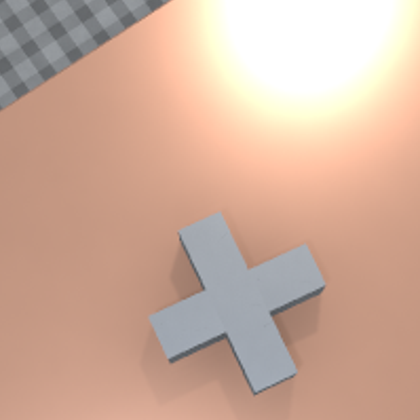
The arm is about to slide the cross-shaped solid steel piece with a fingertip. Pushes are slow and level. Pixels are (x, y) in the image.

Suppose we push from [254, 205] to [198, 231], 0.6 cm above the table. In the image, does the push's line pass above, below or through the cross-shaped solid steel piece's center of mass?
Above it

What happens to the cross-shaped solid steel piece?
It slides, and turns counterclockwise by about 20° (seen from above).
